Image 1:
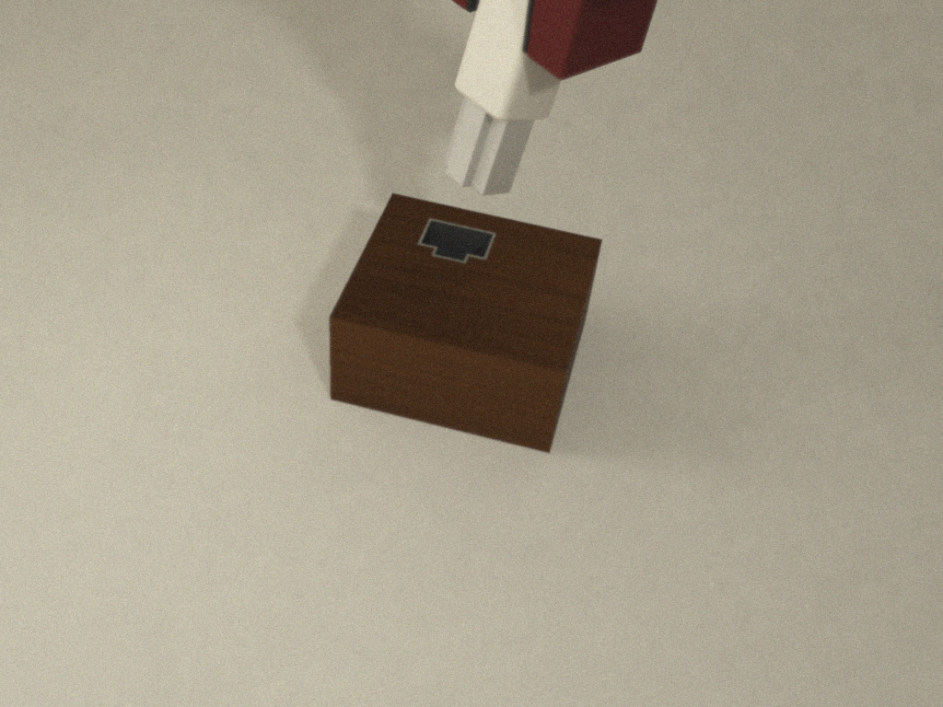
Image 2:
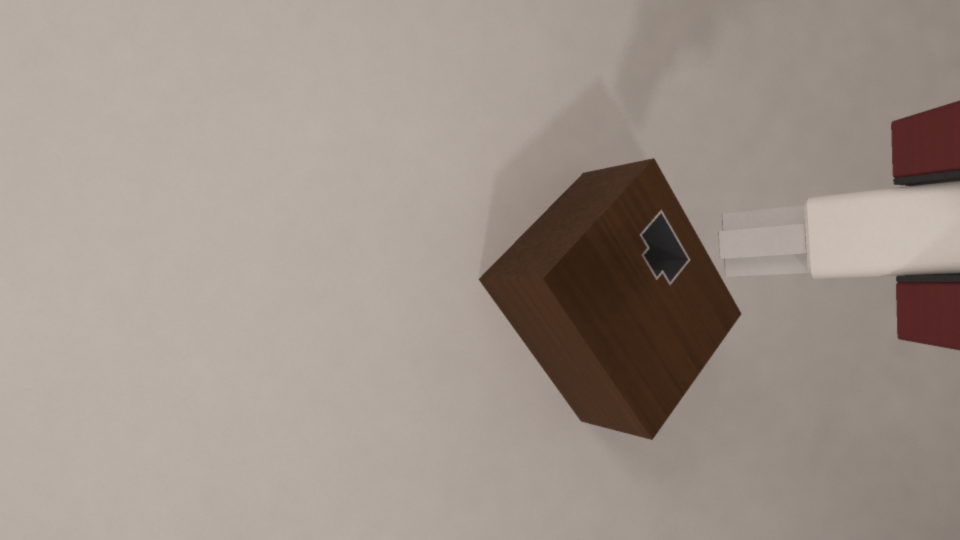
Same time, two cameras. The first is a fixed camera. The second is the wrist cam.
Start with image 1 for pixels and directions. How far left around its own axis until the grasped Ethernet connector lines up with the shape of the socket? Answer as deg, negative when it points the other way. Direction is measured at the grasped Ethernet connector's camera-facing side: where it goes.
-38.7
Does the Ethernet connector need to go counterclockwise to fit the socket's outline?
Yes
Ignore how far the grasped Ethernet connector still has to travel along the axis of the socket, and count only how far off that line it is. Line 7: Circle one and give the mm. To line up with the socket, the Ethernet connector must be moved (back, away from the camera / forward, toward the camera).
Forward, toward the camera, 1.8 mm
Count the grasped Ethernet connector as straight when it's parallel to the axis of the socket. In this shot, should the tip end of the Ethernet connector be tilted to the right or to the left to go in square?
It should be tilted to the right.
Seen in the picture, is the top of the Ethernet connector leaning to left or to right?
right
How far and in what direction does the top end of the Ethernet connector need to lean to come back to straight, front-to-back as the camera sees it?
12.2° toward the camera
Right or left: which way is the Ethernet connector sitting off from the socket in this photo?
right
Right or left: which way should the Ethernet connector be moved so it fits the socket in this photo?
left
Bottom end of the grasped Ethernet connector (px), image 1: (476, 179)
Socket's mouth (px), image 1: (457, 238)
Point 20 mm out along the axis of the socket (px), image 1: (465, 151)
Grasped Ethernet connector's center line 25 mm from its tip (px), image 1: (518, 49)
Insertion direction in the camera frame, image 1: [-0.08, 0.70, 0.71]
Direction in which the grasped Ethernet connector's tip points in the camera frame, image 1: [-0.28, 0.80, 0.53]
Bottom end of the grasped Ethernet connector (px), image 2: (729, 245)
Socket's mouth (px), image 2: (665, 247)
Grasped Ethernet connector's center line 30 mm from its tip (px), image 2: (917, 231)
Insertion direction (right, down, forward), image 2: [-0.54, 0.02, 0.84]
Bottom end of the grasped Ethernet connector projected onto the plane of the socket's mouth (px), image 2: (675, 248)
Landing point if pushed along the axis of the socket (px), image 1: (470, 234)
